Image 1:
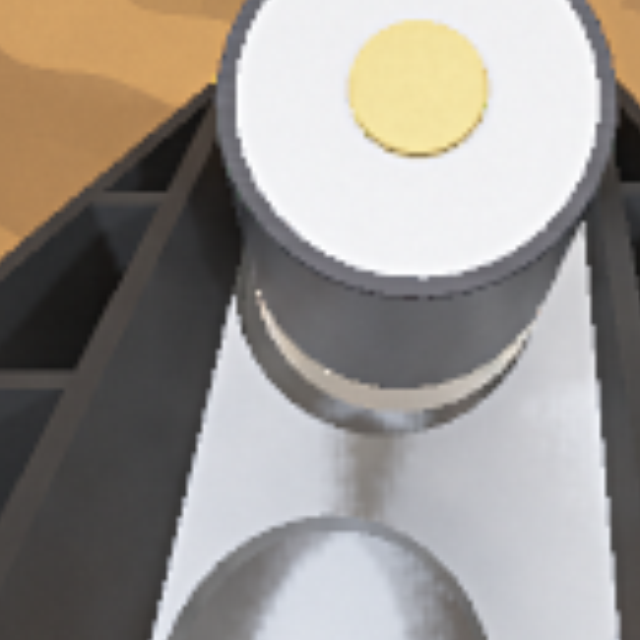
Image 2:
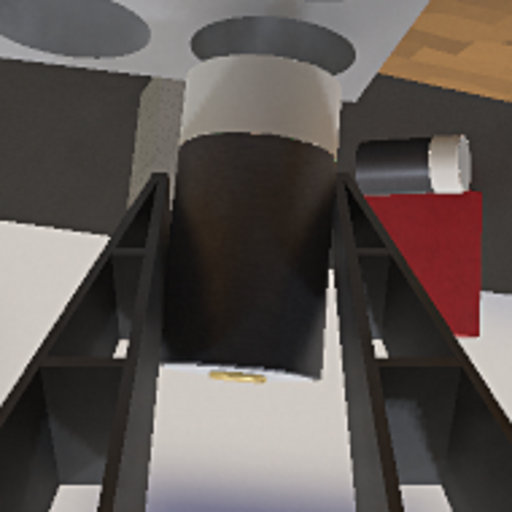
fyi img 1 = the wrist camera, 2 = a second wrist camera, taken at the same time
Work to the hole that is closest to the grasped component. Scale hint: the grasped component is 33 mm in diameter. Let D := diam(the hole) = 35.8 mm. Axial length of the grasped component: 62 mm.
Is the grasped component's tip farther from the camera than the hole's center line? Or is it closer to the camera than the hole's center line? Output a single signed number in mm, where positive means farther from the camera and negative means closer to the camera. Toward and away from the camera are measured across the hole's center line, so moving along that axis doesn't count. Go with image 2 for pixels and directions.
0

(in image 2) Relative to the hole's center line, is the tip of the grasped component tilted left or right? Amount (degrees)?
0°

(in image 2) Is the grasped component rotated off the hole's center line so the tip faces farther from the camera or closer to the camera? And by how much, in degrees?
0°

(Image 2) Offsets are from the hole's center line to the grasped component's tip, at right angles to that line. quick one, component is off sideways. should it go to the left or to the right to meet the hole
to the right
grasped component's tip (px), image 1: [401, 256]
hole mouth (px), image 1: [388, 271]
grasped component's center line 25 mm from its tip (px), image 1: [406, 200]
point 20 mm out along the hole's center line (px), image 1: [390, 230]
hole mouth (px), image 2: [272, 52]
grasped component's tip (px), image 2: [264, 83]
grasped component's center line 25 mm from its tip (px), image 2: [253, 197]
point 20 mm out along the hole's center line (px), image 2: [265, 140]
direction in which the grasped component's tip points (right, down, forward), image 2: [0.09, -0.96, 0.26]
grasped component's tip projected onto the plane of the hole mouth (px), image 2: [266, 51]
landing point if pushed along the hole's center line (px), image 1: [400, 270]

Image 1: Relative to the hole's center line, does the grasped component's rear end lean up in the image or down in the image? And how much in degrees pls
0°

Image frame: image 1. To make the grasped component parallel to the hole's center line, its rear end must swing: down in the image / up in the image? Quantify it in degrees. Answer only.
0°

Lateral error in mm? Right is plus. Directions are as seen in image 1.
1 mm

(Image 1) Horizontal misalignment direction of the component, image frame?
right
